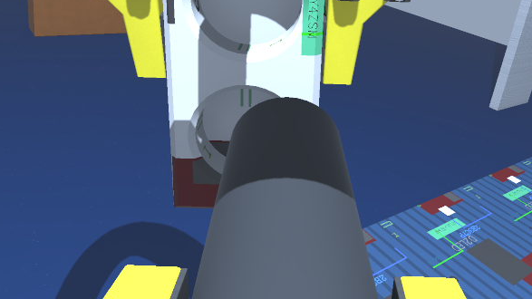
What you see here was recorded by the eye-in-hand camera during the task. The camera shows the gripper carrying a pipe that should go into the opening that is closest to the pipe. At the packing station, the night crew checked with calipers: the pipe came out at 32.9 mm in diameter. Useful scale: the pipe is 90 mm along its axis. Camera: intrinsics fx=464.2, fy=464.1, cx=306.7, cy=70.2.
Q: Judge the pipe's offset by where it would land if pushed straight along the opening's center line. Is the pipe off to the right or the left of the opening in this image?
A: The right
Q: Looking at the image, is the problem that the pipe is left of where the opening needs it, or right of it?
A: It's right of it.
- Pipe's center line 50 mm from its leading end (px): x=285, y=273
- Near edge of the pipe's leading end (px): x=295, y=97
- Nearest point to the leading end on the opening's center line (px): x=240, y=157
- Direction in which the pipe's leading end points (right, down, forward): [-0.04, -0.33, 0.94]
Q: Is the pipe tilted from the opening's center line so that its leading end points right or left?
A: Left
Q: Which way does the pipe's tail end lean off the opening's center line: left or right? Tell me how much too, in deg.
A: Right, 2°
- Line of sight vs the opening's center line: 27°
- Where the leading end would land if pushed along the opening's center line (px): x=287, y=130
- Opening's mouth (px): x=245, y=139
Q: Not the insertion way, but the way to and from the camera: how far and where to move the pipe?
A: 5 mm farther from the camera
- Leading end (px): x=285, y=148
